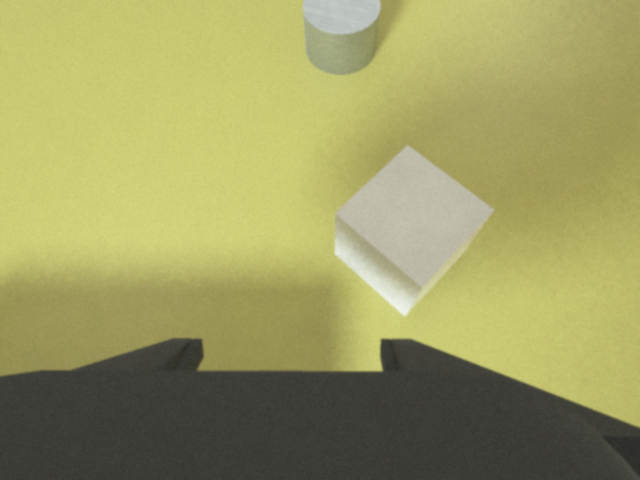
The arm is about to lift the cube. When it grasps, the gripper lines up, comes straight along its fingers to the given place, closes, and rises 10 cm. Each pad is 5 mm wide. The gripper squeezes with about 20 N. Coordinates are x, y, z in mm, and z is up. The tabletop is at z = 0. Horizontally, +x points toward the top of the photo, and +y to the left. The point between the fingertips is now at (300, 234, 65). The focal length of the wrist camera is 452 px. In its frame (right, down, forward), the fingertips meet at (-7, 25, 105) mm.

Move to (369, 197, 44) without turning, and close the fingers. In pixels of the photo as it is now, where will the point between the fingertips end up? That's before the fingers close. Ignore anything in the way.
(415, 146)

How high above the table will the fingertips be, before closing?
44 mm

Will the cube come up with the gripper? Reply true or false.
false
